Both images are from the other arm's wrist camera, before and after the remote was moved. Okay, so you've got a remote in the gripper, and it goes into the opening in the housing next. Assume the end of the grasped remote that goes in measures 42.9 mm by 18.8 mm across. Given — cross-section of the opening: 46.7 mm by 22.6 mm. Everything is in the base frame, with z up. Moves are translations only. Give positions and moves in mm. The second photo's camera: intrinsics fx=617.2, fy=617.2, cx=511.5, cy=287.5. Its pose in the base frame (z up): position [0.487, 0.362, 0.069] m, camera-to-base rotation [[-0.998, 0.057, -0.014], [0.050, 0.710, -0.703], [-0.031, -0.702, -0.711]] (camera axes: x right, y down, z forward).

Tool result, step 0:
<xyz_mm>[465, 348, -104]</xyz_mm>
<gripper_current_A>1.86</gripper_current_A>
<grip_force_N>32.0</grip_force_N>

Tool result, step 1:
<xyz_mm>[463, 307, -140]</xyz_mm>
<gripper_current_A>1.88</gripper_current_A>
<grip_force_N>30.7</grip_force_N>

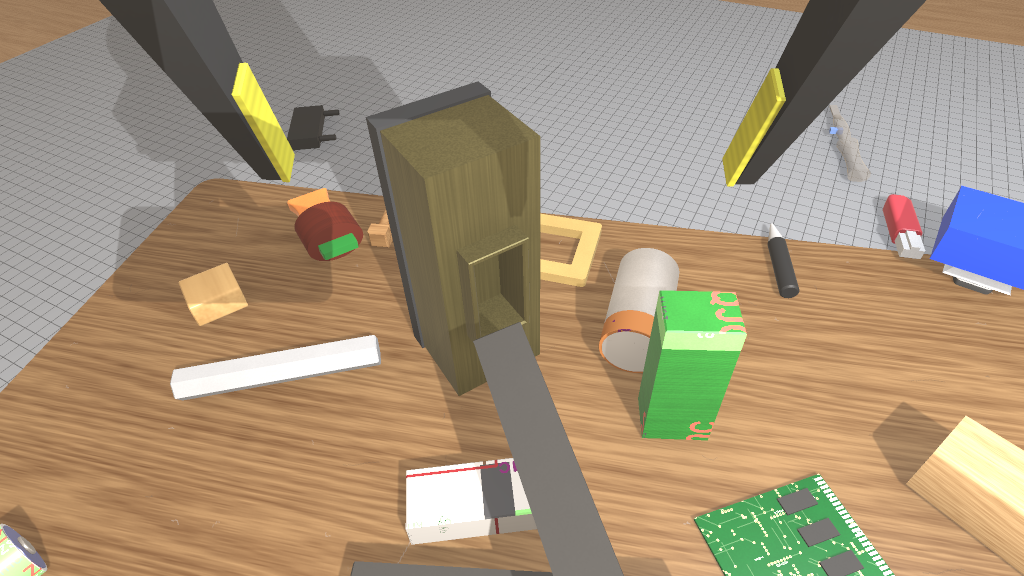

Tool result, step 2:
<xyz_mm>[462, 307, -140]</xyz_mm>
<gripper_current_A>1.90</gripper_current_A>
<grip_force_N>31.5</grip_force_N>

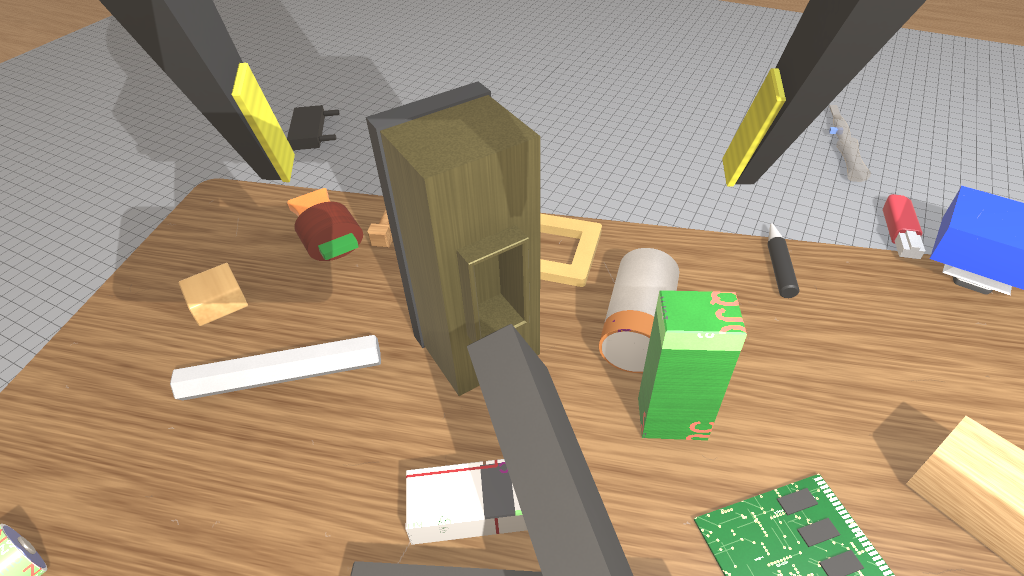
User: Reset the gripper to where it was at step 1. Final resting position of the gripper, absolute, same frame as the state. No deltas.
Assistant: [463, 307, -140]
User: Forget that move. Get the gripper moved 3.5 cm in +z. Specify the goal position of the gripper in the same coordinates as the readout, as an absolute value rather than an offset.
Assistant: [462, 307, -105]
